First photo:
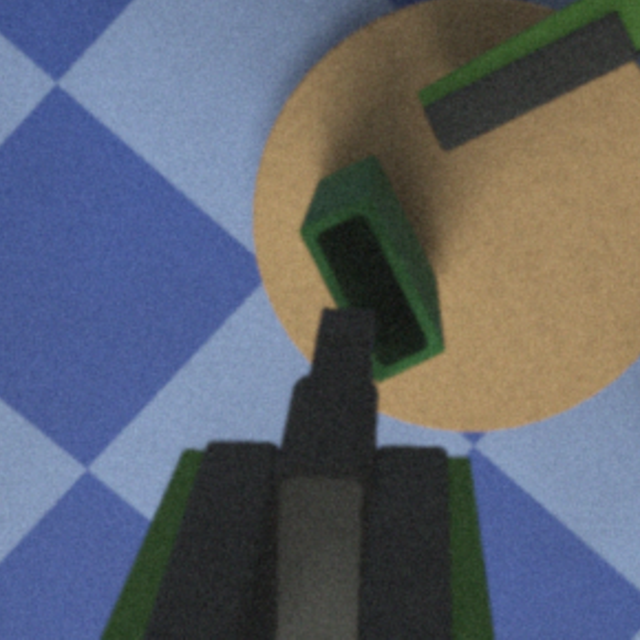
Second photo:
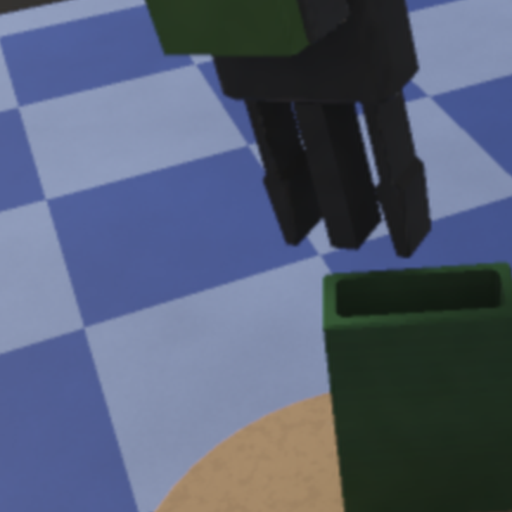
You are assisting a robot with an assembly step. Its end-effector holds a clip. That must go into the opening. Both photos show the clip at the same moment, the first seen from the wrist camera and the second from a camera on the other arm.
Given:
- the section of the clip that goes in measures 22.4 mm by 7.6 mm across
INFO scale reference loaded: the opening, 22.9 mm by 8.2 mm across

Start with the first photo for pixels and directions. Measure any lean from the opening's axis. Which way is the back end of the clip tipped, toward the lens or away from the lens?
Away from the lens

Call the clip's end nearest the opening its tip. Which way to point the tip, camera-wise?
Away from the camera.

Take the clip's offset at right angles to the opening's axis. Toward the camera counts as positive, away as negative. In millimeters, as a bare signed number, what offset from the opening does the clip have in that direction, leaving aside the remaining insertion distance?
-11.0

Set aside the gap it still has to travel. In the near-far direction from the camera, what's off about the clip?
It's too far from the camera.

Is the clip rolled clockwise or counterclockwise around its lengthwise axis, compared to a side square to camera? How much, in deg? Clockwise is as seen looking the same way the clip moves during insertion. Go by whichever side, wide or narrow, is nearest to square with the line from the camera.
counterclockwise, 5 degrees

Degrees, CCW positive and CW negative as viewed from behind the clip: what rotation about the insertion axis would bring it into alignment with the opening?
28°
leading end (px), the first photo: (346, 371)
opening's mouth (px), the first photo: (372, 291)
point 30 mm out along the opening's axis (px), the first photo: (367, 358)
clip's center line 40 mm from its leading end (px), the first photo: (322, 549)
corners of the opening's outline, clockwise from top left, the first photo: (313, 235), (363, 211), (431, 346), (381, 370)
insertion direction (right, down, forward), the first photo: [-0.09, -0.13, 0.99]
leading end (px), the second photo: (357, 236)
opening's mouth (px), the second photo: (419, 292)
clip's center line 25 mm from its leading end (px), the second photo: (317, 75)
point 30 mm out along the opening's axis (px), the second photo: (410, 101)
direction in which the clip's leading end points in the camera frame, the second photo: [0.21, 0.86, 0.47]
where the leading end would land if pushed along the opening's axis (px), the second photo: (359, 260)
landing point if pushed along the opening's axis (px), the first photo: (347, 361)

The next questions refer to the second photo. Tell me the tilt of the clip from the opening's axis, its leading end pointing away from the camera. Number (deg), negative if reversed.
-5
